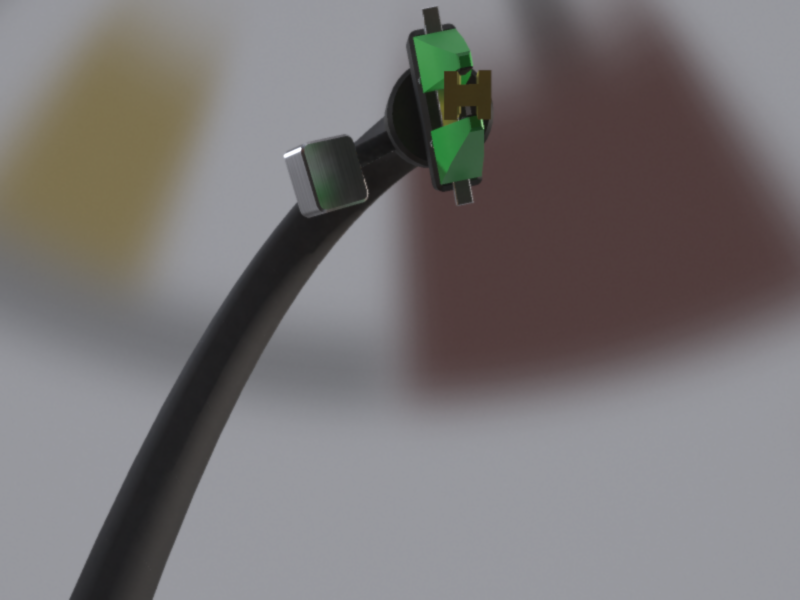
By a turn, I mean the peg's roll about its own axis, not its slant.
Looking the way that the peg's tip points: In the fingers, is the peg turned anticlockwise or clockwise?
Anticlockwise
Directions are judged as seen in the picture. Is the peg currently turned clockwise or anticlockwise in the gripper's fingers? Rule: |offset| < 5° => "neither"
Clockwise
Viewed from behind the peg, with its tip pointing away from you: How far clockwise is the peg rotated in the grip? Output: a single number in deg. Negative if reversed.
-10.6
